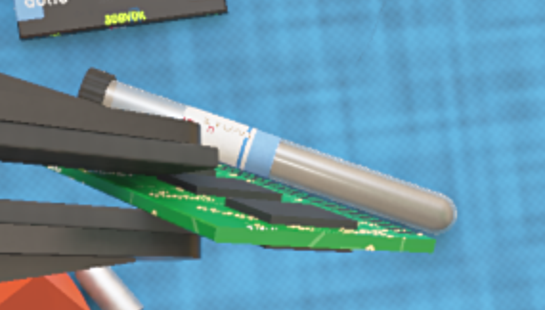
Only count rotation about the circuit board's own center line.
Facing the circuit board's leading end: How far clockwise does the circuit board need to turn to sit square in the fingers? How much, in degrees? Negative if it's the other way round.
16
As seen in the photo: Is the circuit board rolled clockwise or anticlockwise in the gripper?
clockwise
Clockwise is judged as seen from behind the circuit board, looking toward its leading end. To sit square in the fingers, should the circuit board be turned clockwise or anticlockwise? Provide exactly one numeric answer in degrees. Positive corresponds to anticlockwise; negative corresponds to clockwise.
16
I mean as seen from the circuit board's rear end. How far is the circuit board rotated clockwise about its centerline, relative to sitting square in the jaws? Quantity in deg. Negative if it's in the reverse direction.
16
